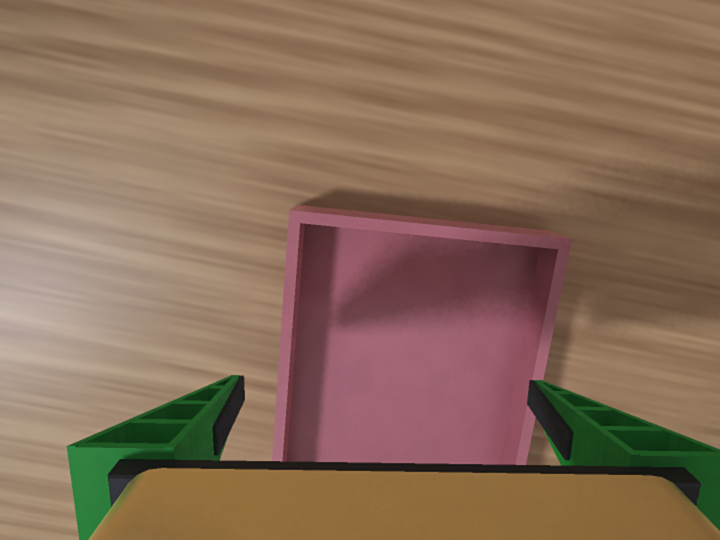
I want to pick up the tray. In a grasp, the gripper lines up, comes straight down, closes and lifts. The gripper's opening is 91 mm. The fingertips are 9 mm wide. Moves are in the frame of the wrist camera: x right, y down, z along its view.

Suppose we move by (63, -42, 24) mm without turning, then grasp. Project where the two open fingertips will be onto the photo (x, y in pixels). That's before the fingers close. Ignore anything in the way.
(431, 257) and (675, 261)

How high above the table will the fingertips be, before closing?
7 mm

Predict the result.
It's held firmly, and lifts cleanly.

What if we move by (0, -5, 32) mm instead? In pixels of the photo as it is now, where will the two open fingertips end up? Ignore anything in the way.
(265, 355) and (499, 359)

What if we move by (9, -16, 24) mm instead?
(284, 329) and (529, 333)
